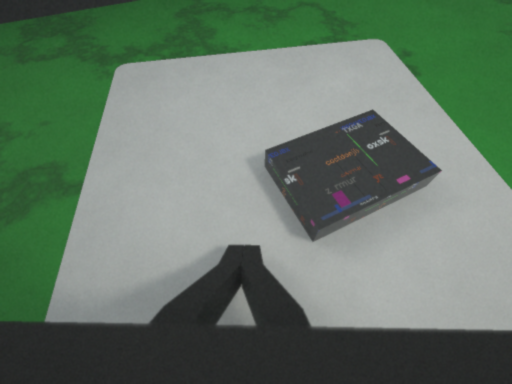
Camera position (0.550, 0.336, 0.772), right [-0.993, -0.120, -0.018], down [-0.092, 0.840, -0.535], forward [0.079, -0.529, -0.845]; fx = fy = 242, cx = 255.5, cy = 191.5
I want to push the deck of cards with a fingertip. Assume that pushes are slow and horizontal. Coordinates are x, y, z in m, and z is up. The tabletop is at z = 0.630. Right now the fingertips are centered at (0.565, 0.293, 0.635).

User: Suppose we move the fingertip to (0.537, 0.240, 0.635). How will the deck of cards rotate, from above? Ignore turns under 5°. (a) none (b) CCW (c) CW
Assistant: c

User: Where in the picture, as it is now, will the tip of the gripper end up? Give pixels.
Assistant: (295, 183)

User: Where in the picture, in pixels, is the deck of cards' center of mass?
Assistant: (346, 168)

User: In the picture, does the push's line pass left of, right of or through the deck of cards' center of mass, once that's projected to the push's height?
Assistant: Left of it
